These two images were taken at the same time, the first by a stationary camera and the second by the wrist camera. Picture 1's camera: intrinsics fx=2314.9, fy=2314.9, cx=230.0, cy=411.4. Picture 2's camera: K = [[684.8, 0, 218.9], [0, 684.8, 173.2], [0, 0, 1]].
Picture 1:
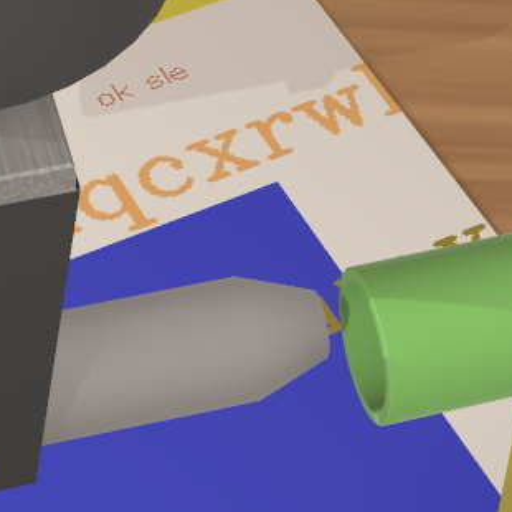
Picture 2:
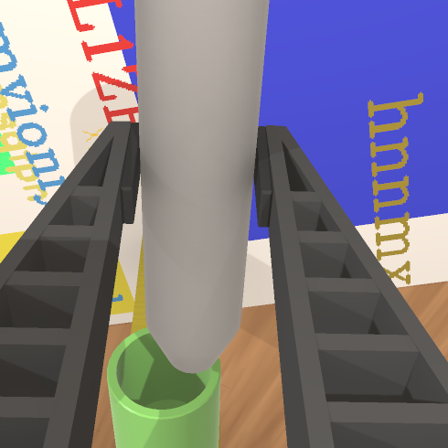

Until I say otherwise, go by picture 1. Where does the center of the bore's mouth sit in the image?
(363, 347)
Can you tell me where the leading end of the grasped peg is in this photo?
(319, 324)
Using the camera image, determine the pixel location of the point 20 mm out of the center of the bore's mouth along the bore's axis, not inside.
(264, 368)
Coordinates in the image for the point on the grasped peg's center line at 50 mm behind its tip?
(68, 374)
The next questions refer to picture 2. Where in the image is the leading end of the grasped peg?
(192, 352)
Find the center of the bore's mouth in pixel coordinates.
(164, 367)
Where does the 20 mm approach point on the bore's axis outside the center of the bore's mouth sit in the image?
(161, 319)
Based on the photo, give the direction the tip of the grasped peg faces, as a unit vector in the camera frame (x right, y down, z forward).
[-0.04, 0.80, 0.60]
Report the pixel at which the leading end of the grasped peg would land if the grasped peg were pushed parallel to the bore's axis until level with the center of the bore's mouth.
(192, 367)
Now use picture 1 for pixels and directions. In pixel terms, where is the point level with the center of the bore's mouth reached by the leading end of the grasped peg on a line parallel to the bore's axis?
(350, 317)
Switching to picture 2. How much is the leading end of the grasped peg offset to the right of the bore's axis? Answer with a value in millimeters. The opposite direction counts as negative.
7.9
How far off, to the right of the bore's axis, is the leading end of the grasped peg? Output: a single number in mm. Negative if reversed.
7.9
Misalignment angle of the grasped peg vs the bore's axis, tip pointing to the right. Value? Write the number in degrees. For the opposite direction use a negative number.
-1.3
